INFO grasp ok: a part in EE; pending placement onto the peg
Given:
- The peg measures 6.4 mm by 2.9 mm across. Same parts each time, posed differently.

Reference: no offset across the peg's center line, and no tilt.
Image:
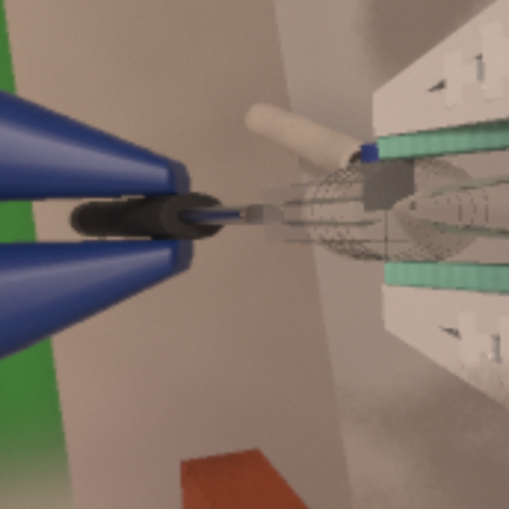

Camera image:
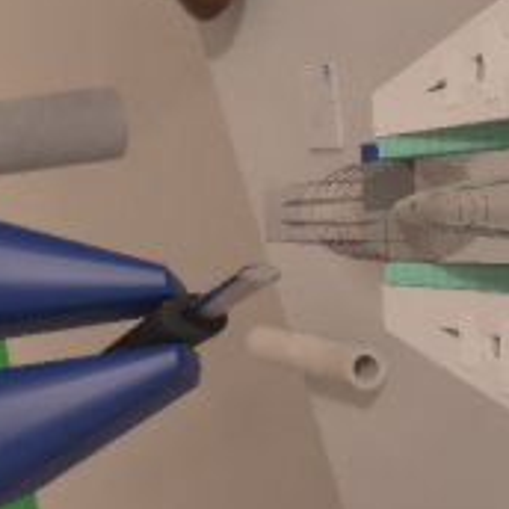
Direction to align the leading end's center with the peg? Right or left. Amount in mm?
Right, 1 mm
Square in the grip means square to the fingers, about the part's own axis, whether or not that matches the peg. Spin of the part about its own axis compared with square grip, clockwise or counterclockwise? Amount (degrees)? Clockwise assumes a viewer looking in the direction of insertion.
0.0 degrees
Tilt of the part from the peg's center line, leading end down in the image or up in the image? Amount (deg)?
Up, 18.1 degrees
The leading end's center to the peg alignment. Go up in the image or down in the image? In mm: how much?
Down, 3 mm
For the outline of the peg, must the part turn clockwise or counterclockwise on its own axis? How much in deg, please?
0.0 degrees

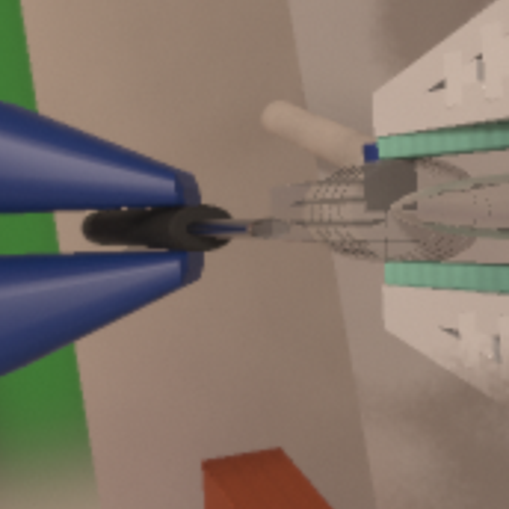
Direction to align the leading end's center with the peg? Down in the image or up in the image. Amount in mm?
Down, 2 mm
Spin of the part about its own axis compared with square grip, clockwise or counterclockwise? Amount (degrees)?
Clockwise, 1.2 degrees
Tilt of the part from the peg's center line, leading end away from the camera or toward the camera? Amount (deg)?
Away, 1.8 degrees
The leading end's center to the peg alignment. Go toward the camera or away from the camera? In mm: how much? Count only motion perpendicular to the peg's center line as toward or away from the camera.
0 mm
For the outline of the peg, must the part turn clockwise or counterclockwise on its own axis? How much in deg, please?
Counterclockwise, 2.1 degrees

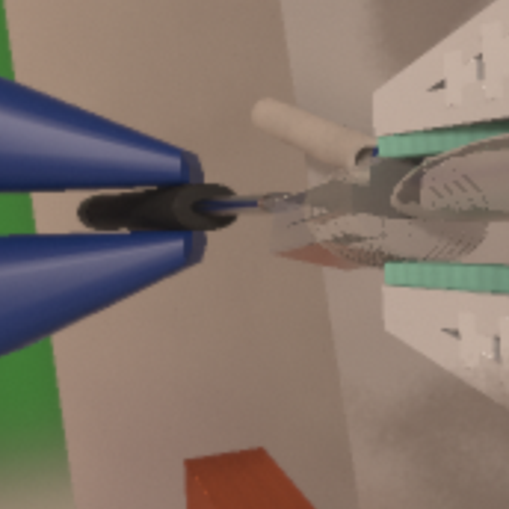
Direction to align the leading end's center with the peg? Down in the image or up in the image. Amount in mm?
Up, 4 mm
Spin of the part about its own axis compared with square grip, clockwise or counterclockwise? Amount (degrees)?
Clockwise, 13.7 degrees
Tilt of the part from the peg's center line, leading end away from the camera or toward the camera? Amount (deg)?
Away, 2.6 degrees
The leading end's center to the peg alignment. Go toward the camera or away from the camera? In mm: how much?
0 mm
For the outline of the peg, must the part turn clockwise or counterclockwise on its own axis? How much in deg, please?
Counterclockwise, 13.8 degrees

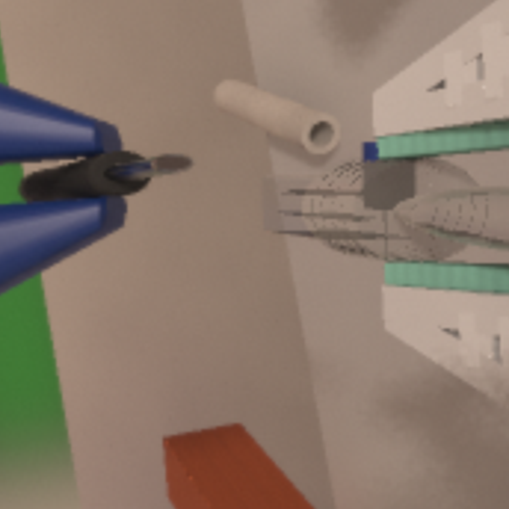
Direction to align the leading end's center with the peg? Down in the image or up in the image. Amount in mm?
Up, 7 mm
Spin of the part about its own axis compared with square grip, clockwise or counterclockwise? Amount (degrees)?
0.0 degrees
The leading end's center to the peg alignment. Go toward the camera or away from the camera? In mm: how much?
Toward, 9 mm
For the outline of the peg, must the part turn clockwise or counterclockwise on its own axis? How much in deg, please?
Counterclockwise, 1.8 degrees

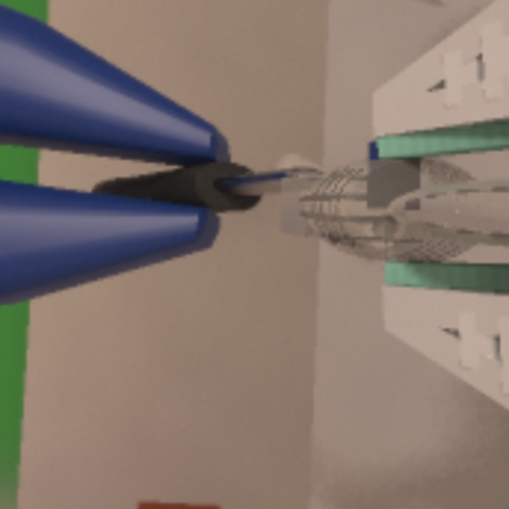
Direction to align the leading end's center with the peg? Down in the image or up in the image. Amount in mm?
Up, 4 mm
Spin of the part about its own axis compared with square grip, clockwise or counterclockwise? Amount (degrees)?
Clockwise, 3.7 degrees
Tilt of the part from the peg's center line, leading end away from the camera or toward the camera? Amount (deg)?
Away, 6.6 degrees
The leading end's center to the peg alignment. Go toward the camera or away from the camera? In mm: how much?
Away, 1 mm
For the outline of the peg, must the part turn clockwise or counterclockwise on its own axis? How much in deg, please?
Clockwise, 8.2 degrees

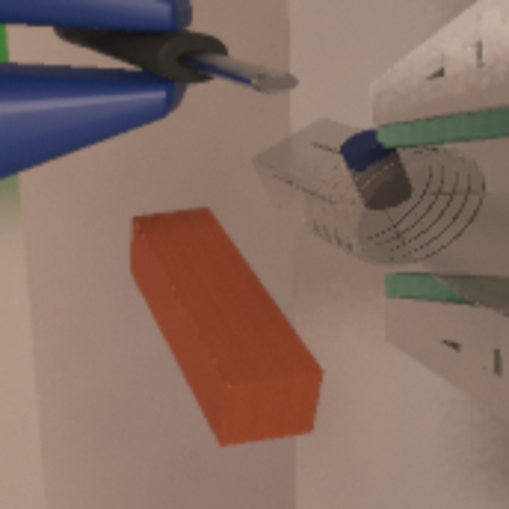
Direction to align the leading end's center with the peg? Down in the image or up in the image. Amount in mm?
Up, 8 mm
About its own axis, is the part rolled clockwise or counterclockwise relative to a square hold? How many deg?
Counterclockwise, 29.4 degrees
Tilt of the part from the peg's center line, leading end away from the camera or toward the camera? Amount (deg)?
Away, 0.4 degrees
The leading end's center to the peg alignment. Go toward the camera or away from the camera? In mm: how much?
Toward, 5 mm
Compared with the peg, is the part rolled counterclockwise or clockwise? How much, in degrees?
Counterclockwise, 29.1 degrees

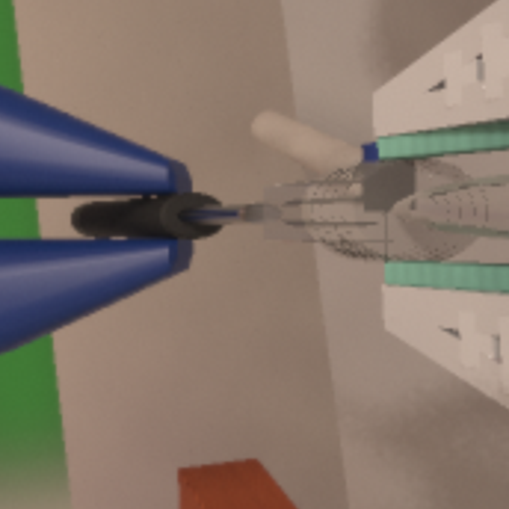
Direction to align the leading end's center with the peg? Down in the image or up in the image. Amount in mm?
0 mm
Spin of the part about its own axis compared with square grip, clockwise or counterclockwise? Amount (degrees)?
Clockwise, 1.5 degrees
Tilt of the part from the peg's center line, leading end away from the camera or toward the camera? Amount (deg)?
Toward, 0.3 degrees
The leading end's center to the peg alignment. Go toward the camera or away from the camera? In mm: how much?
0 mm
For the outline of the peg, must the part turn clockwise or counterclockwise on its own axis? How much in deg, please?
0.0 degrees
